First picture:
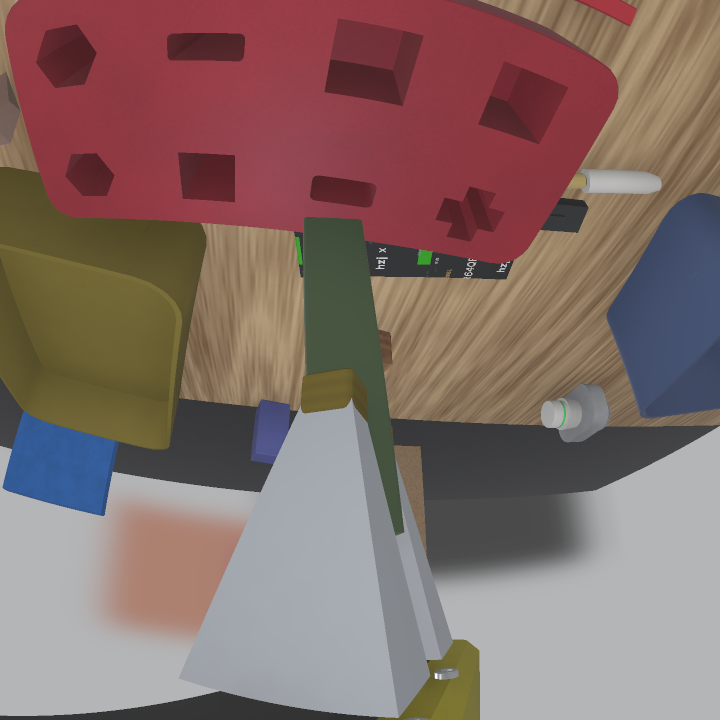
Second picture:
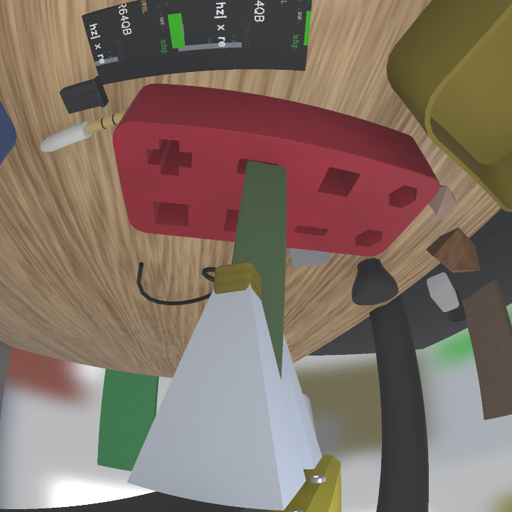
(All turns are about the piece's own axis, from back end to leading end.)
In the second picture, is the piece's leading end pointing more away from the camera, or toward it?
Away
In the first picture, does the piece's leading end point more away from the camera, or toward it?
Away
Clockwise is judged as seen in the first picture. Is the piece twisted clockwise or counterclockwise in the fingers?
Clockwise
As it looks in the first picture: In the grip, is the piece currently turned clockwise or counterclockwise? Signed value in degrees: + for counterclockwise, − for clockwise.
-27
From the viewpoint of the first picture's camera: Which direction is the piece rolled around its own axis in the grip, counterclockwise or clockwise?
Clockwise
